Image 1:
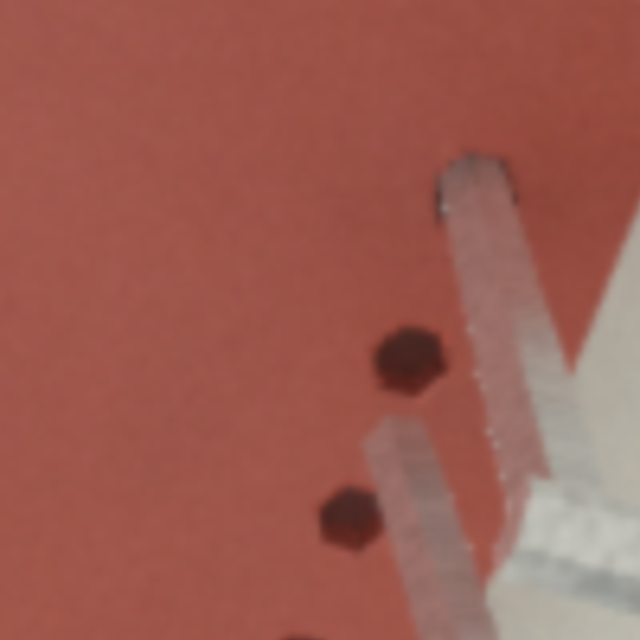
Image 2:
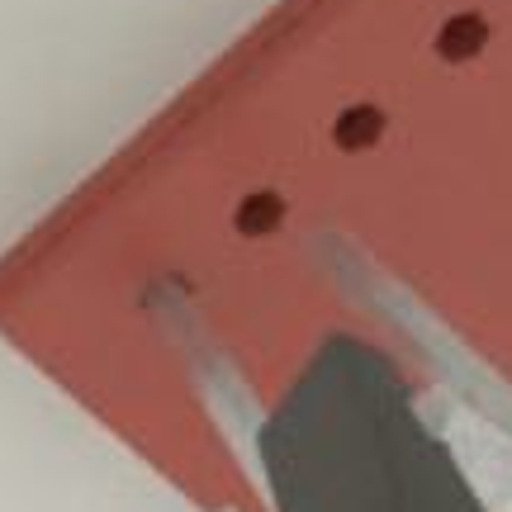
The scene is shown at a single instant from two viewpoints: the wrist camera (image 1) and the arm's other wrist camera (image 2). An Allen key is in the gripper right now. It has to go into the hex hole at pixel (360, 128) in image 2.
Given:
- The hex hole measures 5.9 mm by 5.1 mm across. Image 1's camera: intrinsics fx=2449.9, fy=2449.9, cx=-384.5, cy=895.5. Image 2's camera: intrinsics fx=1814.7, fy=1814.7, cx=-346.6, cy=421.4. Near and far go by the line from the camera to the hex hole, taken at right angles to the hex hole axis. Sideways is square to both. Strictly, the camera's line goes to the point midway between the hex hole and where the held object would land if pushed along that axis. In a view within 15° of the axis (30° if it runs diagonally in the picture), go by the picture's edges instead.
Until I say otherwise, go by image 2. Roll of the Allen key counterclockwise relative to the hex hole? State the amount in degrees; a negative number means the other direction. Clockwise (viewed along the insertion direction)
8
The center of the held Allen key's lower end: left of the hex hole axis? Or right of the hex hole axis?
Left
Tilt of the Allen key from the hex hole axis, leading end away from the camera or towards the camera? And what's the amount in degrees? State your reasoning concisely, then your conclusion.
If it were straight, the Allen key would be seen about 34° from end-on
It's seen about 27° from end-on
Its back end leans 34 - 27 = 7° towards the camera, so its leading end points away from the camera
=> 7° away
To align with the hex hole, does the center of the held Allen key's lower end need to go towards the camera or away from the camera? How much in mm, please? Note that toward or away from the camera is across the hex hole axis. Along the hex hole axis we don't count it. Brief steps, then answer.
Image 2: leading end at (323, 242), hex hole at (360, 128)
Image 1: leading end at (397, 444), hex hole at (352, 521)
Let g be the gap along the axis, d the offset away from image 2's camera, and s the offset to the right in image 2
s ≈ -10.3 mm
In image 2 it looks 6.1 mm out along the axis: 0.53 g + 0.85 d + 0.04 s = 6.1
In image 1 it looks 3.4 mm across the axis (right is positive): -0.92 d - 0.39 s = 3.4
Solving: g = 11.2 mm, d = 0.7 mm
=> 0.7 mm towards
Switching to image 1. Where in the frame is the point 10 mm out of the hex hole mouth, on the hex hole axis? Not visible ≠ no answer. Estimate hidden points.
(354, 566)
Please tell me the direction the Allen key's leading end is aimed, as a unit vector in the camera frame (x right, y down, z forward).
[0.14, -0.54, 0.83]
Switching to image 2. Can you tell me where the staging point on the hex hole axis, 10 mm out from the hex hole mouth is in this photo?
(397, 165)
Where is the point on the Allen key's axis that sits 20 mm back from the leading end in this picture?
(394, 311)
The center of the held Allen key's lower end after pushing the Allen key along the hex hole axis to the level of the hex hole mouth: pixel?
(285, 198)
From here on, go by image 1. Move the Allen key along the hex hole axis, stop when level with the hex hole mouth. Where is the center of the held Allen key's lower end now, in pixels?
(392, 398)
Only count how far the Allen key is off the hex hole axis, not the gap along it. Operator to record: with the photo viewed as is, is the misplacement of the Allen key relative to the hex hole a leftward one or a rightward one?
Rightward
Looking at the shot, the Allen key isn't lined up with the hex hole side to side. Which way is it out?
Right
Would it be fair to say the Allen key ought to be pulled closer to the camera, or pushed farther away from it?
pushed
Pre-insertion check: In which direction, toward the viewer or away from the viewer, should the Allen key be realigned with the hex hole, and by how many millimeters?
Away from the viewer, 9.6 mm
